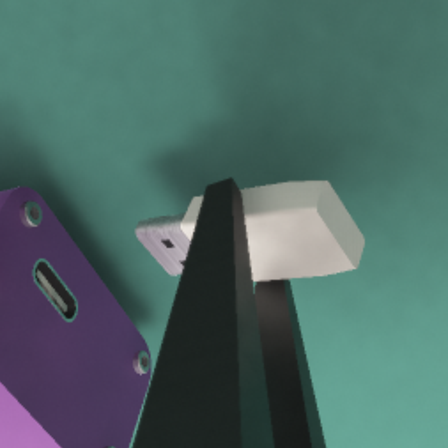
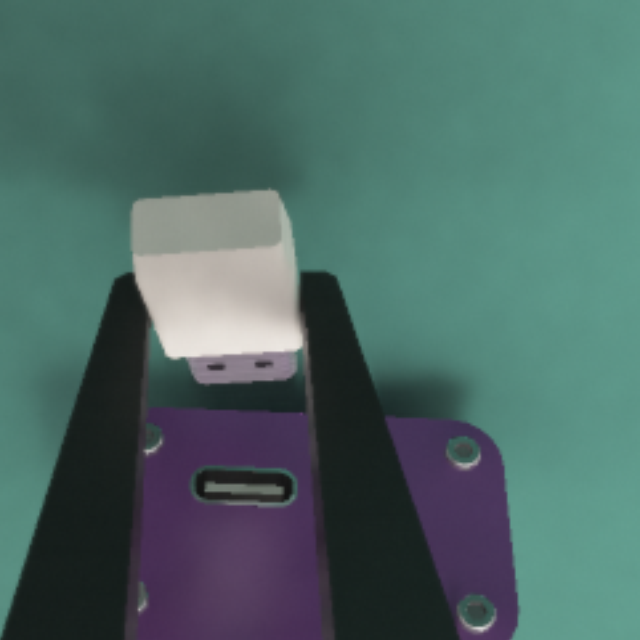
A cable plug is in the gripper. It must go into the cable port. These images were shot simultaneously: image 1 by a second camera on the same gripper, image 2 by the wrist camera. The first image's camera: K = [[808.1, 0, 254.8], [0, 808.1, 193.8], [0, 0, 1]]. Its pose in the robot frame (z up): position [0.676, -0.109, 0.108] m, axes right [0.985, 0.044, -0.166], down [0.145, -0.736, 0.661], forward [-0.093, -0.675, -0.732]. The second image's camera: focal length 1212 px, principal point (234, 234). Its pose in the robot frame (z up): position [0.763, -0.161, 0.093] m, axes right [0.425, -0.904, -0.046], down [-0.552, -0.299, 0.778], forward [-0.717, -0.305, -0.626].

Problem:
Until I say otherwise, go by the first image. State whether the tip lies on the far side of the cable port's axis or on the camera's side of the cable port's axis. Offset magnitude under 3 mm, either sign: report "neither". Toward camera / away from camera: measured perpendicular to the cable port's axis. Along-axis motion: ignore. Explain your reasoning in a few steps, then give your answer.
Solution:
The first image: tip at (157, 247), cable port at (55, 290)
The second image: tip at (244, 366), cable port at (244, 486)
Let g be the gap along the axis, d the offset away from the first image's camera, and s the offset downward in the first image
s ≈ -4.5 mm
In the first image it looks 18.2 mm out along the axis: 0.81 g + 0.59 d + 0.01 s = 18.2
In the second image it looks -0.3 mm across the axis (right is positive): 0.68 d + 0.73 s = -0.3
Solving: g = 19.3 mm, d = 4.4 mm
=> far side

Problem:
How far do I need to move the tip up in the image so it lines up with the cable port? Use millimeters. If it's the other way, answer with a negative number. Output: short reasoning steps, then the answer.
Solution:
Tip at (157, 247), cable port at (55, 290)
Gap along the axis ≈ 19.4 mm
Pushed straight in, it lands at (66, 263)
Its miss has a component of 24.7 px up in the image
Scale that way ≈ 5.46 px/mm
Offset = 24.7 / 5.46 = 4.5 mm
=> -4.5

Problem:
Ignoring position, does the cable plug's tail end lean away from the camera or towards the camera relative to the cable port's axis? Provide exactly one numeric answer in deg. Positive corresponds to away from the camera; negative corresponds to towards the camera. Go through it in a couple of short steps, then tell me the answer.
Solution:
If it were straight, the cable plug would be seen about 61° from end-on
It's seen about 49° from end-on
Its tail end leans 61 - 49 = 12° towards the camera, so its tip points away from the camera
=> -12

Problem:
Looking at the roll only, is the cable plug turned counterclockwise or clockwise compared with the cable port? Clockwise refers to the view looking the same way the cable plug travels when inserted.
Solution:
counterclockwise

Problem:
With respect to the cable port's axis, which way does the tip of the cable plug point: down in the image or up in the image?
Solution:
up

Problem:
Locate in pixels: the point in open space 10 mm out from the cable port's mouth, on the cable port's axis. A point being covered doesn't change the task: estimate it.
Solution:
(102, 283)

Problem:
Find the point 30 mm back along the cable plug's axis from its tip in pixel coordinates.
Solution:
(301, 230)

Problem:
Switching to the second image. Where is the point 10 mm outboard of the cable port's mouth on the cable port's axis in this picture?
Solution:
(244, 449)

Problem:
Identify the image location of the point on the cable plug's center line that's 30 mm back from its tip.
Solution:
(214, 256)

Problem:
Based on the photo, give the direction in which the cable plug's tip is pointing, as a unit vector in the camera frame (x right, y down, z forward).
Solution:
[0.11, 0.47, 0.87]

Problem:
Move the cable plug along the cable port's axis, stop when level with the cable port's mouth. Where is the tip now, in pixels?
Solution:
(242, 443)

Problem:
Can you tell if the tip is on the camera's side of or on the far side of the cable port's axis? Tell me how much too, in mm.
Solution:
far side, 6.3 mm

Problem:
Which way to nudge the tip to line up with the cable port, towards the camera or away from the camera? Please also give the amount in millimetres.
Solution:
towards, 6.3 mm
